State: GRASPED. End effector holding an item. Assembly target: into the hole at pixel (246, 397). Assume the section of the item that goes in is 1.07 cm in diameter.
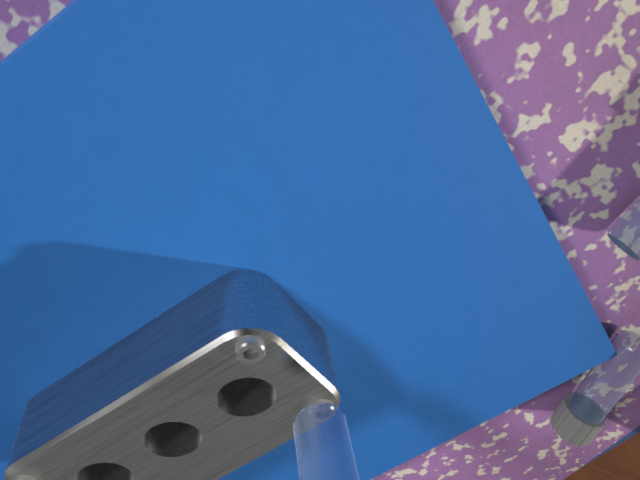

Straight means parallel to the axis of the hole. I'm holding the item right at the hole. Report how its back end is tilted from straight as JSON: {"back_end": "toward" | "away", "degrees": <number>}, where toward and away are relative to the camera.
{"back_end": "toward", "degrees": 6}

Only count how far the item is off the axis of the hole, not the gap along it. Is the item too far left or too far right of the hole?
right

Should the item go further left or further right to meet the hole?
left
